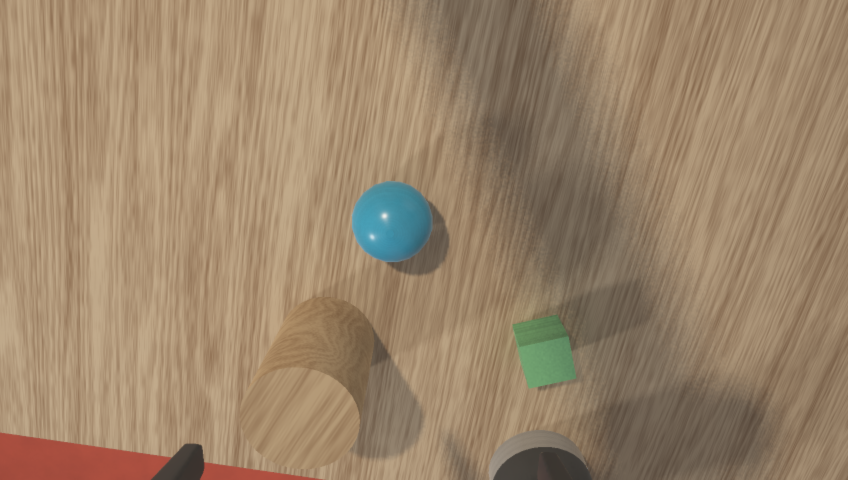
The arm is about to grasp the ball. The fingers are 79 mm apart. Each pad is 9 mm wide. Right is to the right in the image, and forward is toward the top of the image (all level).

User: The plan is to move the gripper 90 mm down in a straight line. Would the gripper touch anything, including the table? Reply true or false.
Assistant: false
